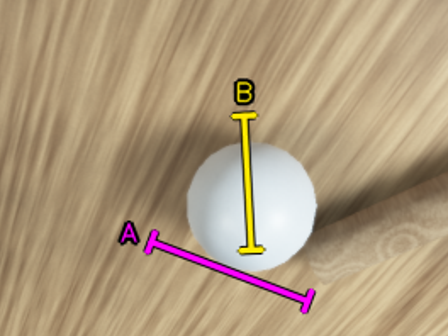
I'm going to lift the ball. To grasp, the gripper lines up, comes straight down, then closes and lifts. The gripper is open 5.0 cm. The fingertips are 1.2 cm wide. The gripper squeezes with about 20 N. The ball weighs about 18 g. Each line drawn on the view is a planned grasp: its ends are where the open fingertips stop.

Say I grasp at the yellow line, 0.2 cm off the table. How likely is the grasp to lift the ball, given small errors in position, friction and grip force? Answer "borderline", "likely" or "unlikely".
likely
